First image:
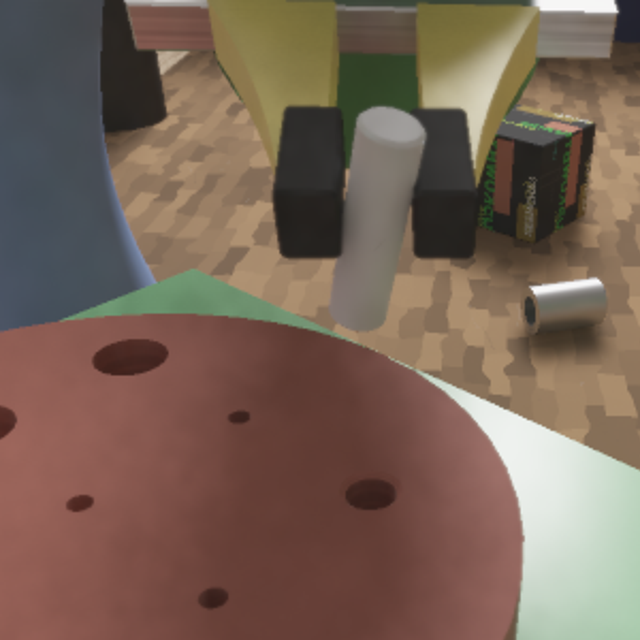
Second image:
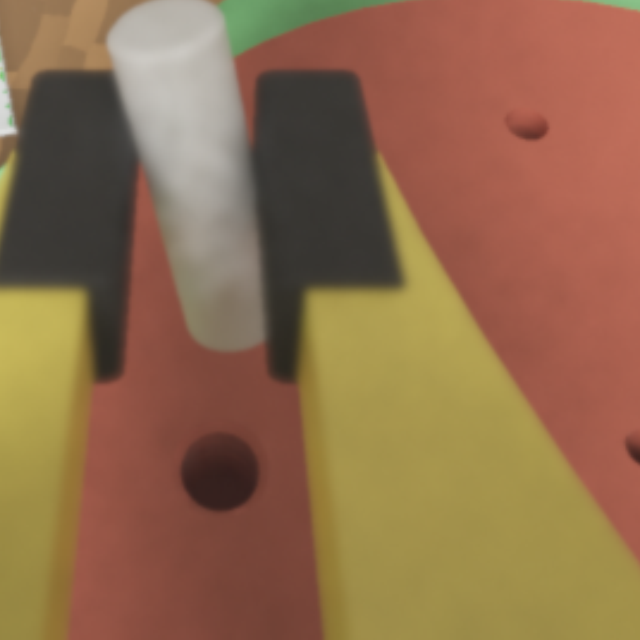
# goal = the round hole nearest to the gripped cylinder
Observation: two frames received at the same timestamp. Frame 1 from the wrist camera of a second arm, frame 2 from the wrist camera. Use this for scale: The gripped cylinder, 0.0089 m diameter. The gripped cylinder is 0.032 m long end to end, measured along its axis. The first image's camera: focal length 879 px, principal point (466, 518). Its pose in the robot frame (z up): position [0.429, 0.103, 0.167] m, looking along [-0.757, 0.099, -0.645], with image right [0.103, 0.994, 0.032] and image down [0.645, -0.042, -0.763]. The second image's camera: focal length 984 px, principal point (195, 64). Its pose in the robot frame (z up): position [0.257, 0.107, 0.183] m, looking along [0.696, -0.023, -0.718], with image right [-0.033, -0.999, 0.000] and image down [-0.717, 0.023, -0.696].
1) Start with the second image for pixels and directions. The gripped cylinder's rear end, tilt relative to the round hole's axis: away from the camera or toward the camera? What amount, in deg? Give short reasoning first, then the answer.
Tip at (235, 316)
30 mm back along its center line: (168, 41)
If it were straight, that would be at (248, 95)
The difference has a component of 62.3 px away from the camera
At about 9.95 px/mm, that's 62.3 / 9.95 = 6.3 mm
Its rear end leans asin(6.3 / 30) = 12° that way, so its tip points toward the camera
Answer: Away, 12°
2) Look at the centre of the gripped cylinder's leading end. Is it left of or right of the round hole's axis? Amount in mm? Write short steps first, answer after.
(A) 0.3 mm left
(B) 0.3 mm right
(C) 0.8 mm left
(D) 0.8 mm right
Tip at (235, 316), round hole at (220, 467)
Gap along the axis ≈ 34.6 mm
Pushed straight in, it lands at (227, 469)
Its miss has a component of 7.1 px right
Scale that way ≈ 8.56 px/mm
Offset = 7.1 / 8.56 = 0.8 mm
Answer: D
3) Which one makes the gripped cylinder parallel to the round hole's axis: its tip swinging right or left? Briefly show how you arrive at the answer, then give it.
Tip at (235, 316)
30 mm back along its center line: (168, 41)
If it were straight, that would be at (248, 95)
The difference has a component of 85.3 px left
At about 13.76 px/mm, that's 85.3 / 13.76 = 6.2 mm
Its rear end leans asin(6.2 / 30) = 12° that way, so its tip points right
Answer: Left
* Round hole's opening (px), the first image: (371, 489)
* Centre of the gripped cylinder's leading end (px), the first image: (357, 314)
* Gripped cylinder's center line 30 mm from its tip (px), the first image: (390, 135)
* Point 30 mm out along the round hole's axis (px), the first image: (363, 341)
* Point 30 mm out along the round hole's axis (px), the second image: (225, 339)
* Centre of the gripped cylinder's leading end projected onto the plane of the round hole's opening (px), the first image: (366, 489)
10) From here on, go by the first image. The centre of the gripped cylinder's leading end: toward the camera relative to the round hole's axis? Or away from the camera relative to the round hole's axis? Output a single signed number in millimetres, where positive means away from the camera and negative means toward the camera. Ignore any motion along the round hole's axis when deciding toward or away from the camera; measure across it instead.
0.3
